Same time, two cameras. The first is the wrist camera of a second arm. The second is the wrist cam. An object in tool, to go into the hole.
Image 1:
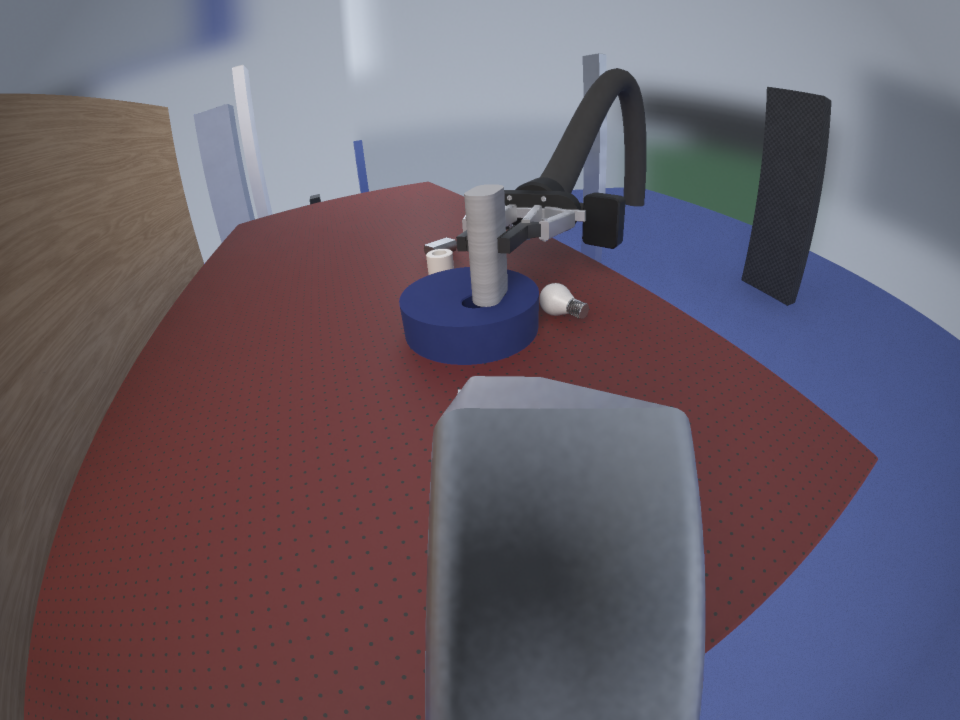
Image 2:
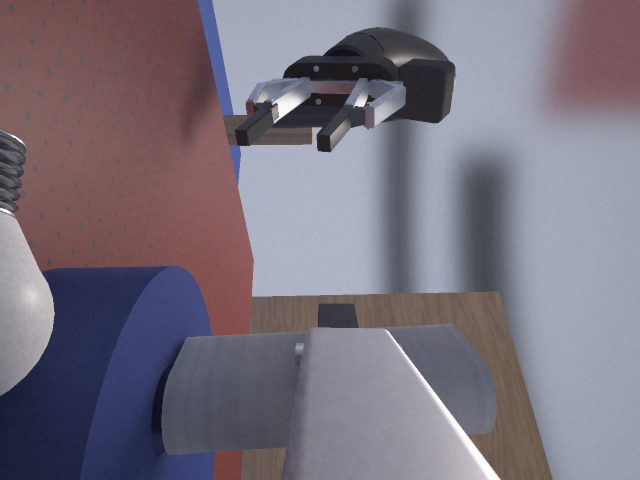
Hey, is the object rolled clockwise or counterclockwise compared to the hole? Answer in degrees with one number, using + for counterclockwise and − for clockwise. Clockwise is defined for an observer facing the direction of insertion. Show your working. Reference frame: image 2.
Across its tip, its midline runs from (177, 356) to (185, 422)
Matched to the hole, that would run from (181, 351) to (181, 429)
So it's rolled about 23° counterclockwise
=> 23

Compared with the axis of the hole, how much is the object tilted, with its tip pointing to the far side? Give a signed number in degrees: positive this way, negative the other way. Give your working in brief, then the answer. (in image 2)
If it were straight, the object would be seen about 75° from end-on
It's seen about 76° from end-on
Its tail end leans 76 - 75 = 1° to the far side, so its tip points to the near side
=> -1

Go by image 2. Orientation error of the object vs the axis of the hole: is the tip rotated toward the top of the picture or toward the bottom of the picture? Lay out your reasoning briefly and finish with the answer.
Tip at (181, 390)
50 mm back along its center line: (357, 379)
If it were straight, that would be at (358, 385)
The difference has a component of 5.3 px toward the top of the picture
At about 3.66 px/mm, that's 5.3 / 3.66 = 1.4 mm
Its tail end leans asin(1.4 / 50) = 2° that way, so its tip points toward the bottom of the picture
=> down

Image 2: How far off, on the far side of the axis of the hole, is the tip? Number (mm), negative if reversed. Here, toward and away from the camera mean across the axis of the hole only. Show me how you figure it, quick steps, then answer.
Image 2: tip at (181, 390), hole at (176, 404)
Image 1: tip at (490, 294), hole at (483, 297)
Let g be the gap along the axis, d the offset away from image 2's camera, and s the offset downward in image 2
s ≈ -3.7 mm
In image 2 it looks 1.0 mm out along the axis: 0.96 g + 0.27 d = 1.0
In image 1 it looks 5.4 mm across the axis (right is positive): -0.83 d - 0.56 s = 5.4
Solving: g = 2.2 mm, d = -4.0 mm
=> -4.0
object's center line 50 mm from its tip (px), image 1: (487, 233)
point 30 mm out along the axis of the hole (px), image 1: (481, 261)
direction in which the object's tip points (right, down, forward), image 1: [0.06, 0.80, 0.60]
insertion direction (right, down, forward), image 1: [0.06, 0.82, 0.57]
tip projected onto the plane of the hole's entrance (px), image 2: (173, 390)
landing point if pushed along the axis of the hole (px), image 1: (490, 297)

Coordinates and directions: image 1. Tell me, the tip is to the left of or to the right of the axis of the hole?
right

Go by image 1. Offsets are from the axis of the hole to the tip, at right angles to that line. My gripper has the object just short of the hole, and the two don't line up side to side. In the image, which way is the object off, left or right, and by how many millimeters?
Right, 5.4 mm

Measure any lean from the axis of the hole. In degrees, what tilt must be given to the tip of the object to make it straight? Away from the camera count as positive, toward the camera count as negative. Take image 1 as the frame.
-2°

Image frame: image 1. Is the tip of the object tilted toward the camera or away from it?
away
